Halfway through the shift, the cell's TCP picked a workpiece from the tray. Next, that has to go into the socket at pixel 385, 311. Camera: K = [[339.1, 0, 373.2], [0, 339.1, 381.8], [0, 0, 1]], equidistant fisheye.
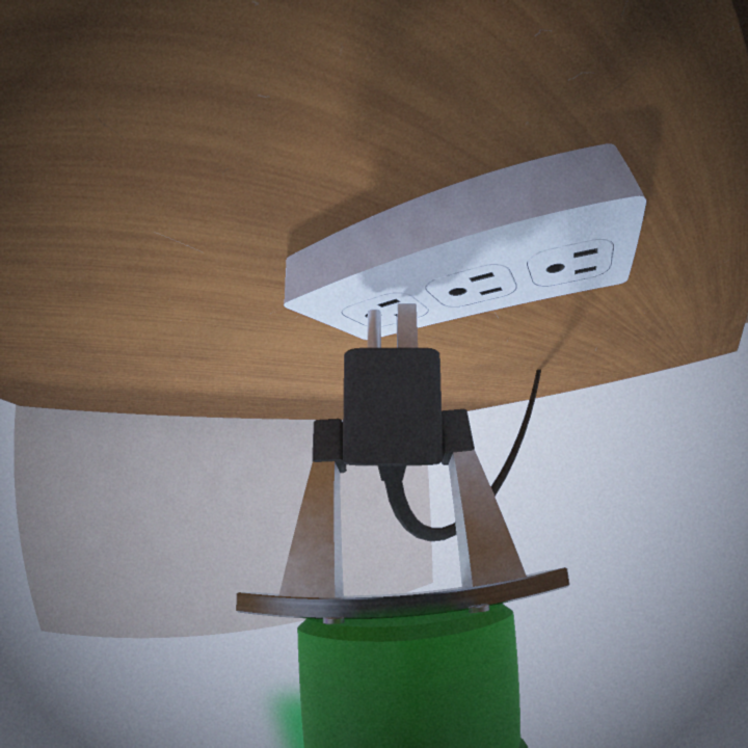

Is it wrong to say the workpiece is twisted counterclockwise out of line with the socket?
Yes
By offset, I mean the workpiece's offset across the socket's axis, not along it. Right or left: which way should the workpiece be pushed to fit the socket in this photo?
It should be pushed to the left.
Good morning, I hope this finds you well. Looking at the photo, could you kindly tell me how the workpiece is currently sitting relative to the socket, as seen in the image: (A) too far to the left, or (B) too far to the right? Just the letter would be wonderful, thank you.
B
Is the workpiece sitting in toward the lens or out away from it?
in
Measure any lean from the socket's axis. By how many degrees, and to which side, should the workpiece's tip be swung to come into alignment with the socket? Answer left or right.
3.4 degrees, left
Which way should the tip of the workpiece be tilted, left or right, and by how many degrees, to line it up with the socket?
Left, 3.4 degrees
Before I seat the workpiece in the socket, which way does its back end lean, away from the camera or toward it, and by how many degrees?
Away from the camera, by 2.1 degrees.
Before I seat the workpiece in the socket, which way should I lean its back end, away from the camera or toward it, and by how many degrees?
Toward the camera, by 2.1 degrees.
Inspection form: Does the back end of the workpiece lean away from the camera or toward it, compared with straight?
The back end leans 2.1° away from the camera.
